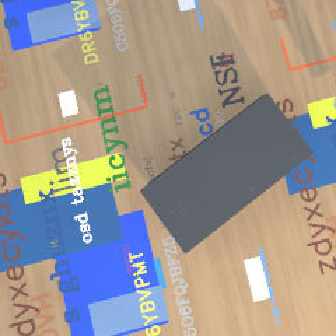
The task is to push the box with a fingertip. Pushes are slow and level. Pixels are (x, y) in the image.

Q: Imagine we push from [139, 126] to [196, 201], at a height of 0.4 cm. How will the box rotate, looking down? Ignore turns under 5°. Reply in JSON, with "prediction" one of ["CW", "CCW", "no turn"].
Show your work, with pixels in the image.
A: In the image, it goes mostly down.
The center of mass is at [226, 168].
The push's line passes left of the center of mass.
Pushing down, left of the center of mass, turns it counterclockwise.
Answer: {"prediction": "CCW"}
